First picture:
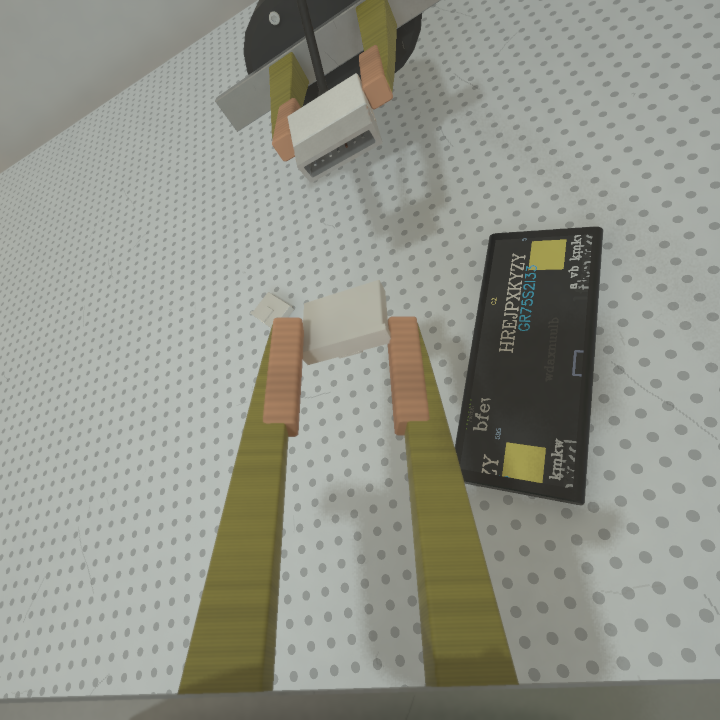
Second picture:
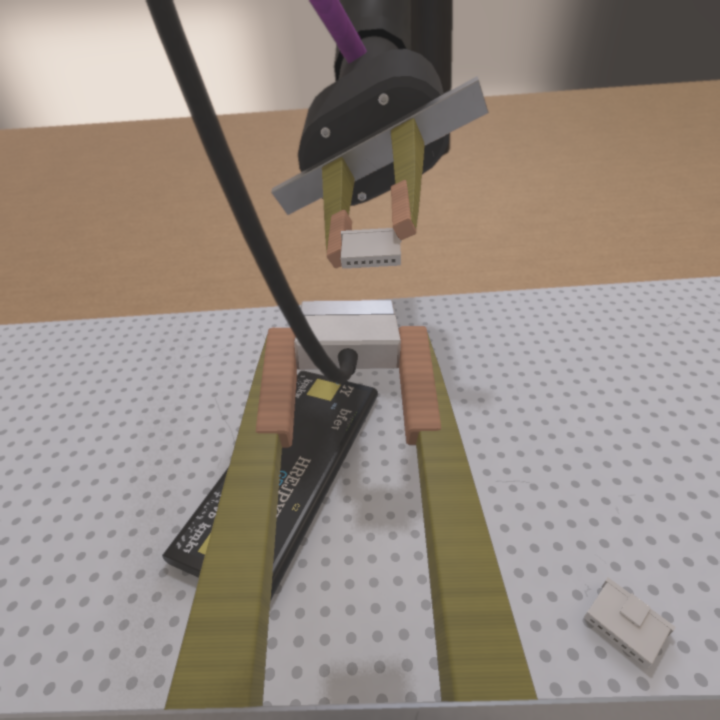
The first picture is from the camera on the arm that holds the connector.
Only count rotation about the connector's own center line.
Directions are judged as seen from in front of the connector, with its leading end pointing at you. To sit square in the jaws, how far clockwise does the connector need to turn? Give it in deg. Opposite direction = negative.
-24
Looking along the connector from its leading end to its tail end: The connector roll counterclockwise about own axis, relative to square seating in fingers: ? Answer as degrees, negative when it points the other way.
-24
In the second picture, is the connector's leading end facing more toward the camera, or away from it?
Toward
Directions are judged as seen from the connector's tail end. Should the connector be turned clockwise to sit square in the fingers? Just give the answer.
Yes
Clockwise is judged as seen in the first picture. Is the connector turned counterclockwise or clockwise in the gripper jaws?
Counterclockwise
